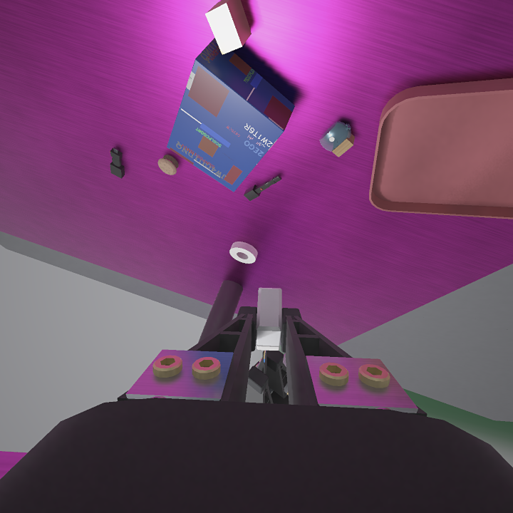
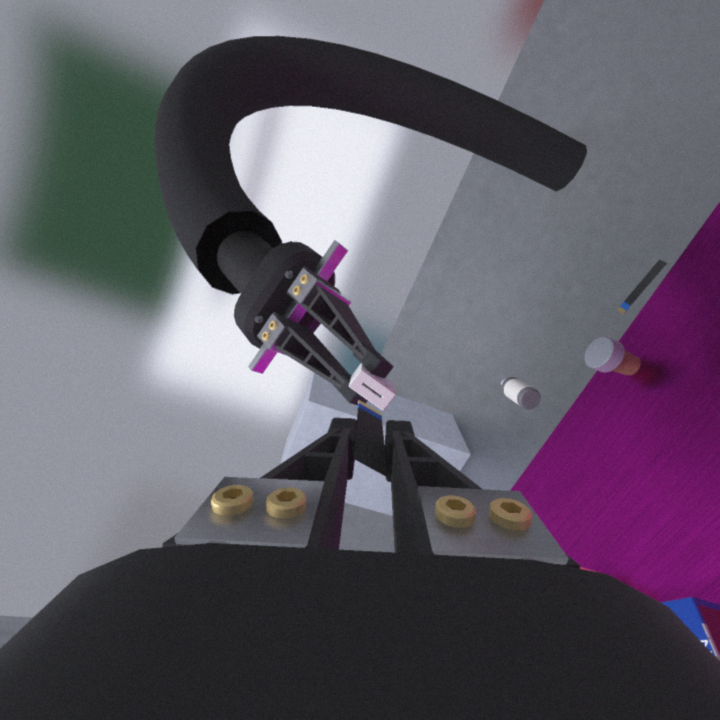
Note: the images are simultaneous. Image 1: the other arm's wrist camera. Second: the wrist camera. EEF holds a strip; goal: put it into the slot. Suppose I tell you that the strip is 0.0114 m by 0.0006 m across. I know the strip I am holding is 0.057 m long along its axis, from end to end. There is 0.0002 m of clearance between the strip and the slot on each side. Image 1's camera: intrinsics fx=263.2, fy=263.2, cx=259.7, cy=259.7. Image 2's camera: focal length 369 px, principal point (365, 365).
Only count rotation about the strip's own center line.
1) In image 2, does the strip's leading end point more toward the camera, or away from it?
Away
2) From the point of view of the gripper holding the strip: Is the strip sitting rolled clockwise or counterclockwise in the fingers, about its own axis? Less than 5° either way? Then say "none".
Clockwise
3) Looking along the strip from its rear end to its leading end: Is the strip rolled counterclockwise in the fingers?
No
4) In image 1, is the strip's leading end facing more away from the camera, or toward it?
Toward
